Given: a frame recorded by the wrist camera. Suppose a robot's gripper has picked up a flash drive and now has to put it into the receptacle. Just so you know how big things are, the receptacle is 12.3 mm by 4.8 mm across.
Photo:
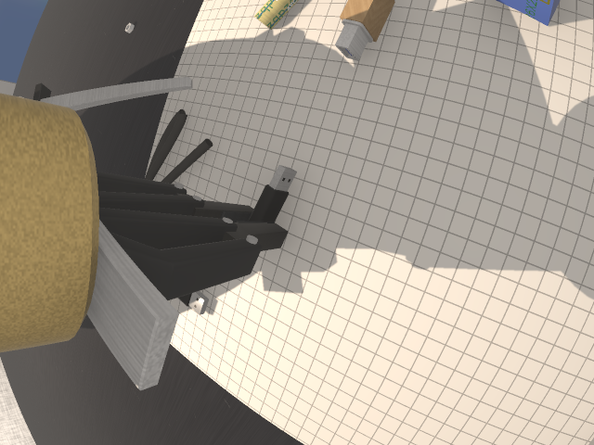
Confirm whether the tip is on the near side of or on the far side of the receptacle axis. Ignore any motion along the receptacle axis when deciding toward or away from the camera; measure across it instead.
far side
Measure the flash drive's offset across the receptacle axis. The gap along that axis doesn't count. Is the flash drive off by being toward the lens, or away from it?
Away from the lens, 4 mm.
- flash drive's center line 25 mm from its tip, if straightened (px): (268, 211)
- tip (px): (288, 168)
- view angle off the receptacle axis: 73°
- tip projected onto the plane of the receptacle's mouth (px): (342, 53)
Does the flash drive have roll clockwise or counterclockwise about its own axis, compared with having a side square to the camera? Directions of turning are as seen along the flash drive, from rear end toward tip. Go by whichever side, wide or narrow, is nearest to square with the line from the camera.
counterclockwise
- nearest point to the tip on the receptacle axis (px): (291, 170)
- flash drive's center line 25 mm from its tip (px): (267, 210)
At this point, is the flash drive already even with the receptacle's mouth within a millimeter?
no
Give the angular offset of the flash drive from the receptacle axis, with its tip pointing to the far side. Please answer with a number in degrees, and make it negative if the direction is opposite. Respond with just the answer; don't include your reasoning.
-2
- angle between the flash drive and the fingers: 90°
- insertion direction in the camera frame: [0.42, -0.88, -0.21]
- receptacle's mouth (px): (347, 53)
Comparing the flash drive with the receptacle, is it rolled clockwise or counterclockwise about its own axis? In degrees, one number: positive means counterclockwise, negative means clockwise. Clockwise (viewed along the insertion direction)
0
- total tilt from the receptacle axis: 3°
